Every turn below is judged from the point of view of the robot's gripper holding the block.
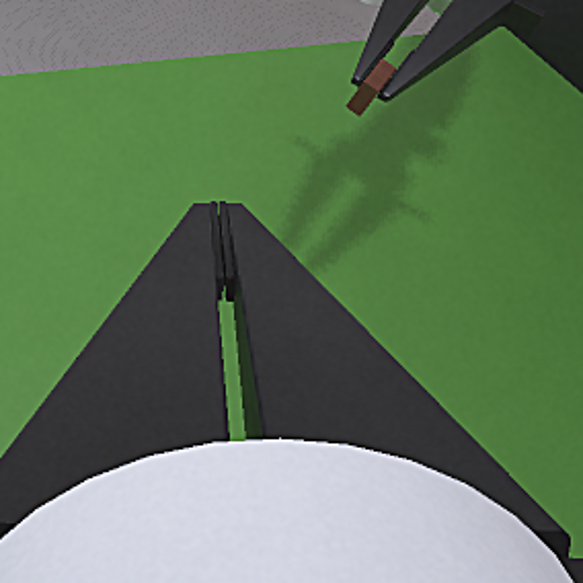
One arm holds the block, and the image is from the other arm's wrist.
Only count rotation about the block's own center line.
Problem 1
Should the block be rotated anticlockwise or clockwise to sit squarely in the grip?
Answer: Clockwise
